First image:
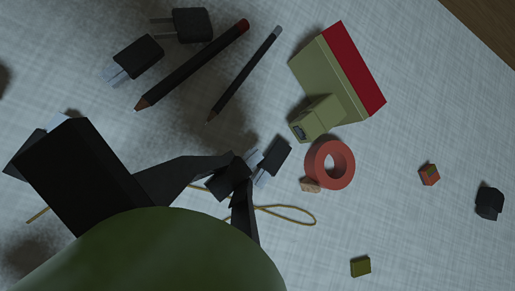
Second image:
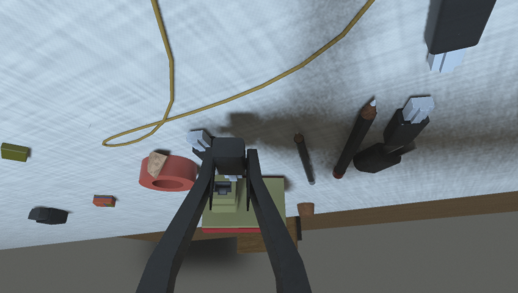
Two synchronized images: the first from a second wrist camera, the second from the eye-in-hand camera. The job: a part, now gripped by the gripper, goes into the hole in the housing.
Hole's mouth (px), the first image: (299, 133)
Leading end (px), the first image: (258, 151)
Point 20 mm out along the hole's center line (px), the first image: (282, 146)
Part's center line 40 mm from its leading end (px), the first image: (218, 186)
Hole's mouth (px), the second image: (222, 186)
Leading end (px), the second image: (233, 173)
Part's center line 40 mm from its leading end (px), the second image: (229, 151)
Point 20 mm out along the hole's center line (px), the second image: (221, 179)
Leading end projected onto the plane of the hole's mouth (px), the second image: (234, 190)
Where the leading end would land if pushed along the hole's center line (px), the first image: (295, 123)

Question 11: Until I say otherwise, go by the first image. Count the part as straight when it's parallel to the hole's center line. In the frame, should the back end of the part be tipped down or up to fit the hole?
up

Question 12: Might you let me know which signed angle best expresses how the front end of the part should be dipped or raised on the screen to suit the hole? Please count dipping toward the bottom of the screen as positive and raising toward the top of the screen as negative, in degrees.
+3.2°

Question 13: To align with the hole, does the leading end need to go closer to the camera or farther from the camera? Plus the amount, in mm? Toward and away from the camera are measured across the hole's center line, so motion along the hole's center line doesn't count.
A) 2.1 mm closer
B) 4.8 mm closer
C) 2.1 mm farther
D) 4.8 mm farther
D
